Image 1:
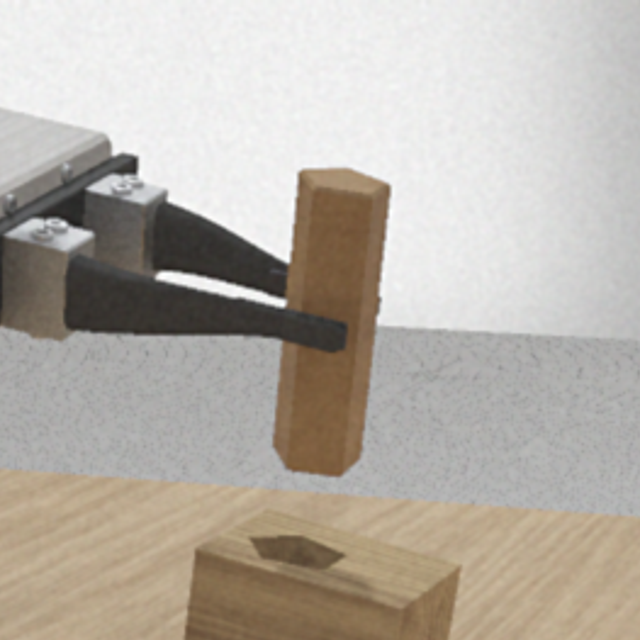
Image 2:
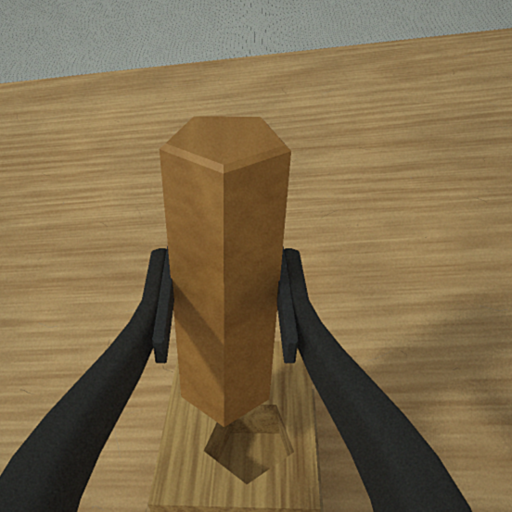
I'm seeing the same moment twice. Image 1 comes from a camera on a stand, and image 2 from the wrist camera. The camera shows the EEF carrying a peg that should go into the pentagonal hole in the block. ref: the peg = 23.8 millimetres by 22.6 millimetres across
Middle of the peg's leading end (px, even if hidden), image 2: (225, 388)
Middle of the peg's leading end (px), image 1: (315, 460)
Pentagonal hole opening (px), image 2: (248, 437)
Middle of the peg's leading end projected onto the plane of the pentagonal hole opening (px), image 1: (302, 547)
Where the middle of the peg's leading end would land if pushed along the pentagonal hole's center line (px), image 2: (235, 437)
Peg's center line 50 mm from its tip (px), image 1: (334, 279)
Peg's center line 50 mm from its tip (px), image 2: (225, 245)
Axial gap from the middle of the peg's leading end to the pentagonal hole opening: 25 mm

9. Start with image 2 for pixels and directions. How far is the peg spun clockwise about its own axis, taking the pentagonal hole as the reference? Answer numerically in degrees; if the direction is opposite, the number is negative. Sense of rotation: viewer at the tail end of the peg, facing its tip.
-2.9

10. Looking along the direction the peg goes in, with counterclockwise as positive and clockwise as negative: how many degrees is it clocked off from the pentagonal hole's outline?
2.9°

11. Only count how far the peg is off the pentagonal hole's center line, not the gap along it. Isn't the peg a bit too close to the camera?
No
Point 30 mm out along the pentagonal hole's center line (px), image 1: (312, 444)

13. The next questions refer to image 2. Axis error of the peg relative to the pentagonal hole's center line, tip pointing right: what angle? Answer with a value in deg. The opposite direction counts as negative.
-7.0

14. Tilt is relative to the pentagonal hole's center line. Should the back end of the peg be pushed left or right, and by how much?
Left, 7.0°

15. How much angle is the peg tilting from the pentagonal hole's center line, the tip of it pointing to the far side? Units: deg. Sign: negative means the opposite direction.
1.4
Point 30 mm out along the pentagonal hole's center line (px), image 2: (238, 375)
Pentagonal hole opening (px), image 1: (296, 551)

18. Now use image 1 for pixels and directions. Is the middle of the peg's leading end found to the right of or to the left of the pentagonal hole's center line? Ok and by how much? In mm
Right, 1 mm

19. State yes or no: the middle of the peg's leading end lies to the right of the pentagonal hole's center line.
Yes
